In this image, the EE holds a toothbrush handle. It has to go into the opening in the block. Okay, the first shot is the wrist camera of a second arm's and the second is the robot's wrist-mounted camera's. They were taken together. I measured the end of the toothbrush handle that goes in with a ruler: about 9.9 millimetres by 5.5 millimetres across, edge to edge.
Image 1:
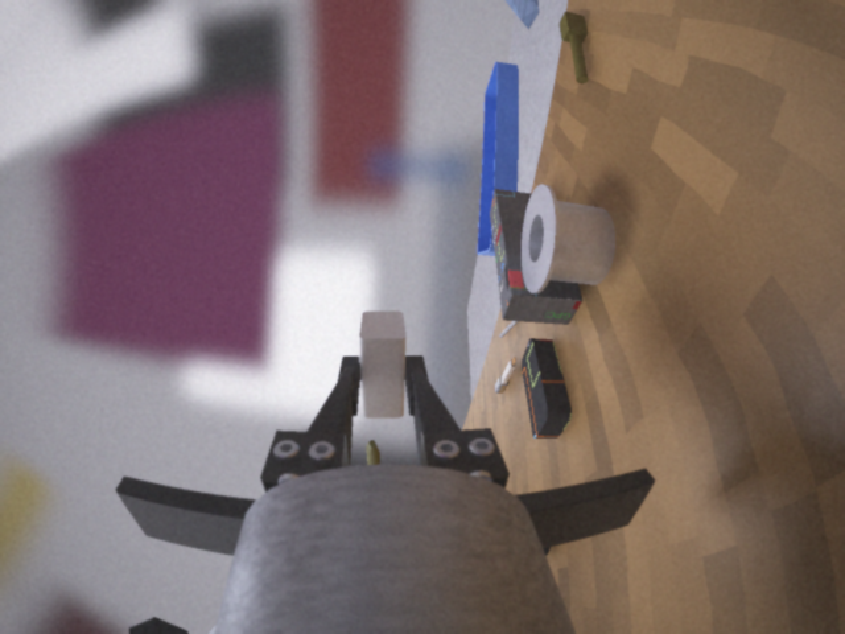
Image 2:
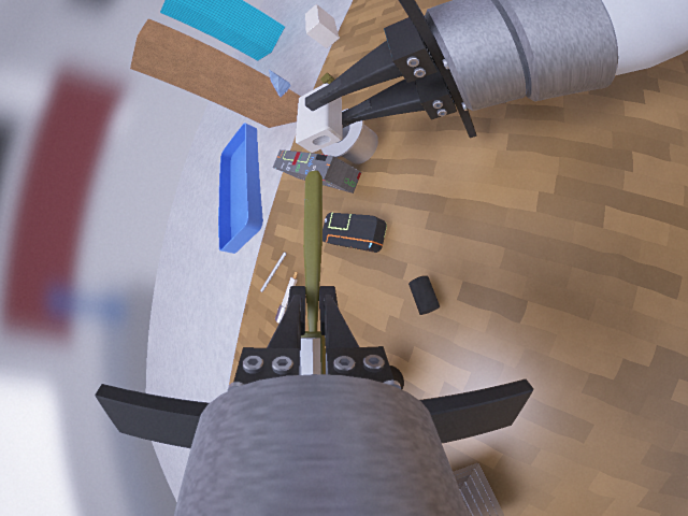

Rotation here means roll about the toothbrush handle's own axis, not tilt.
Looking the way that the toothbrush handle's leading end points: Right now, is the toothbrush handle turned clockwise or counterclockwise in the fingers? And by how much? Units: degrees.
counterclockwise, 24.0°

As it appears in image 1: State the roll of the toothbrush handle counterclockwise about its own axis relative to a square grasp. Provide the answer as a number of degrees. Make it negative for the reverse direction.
-24.0

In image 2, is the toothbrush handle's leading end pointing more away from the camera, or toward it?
away
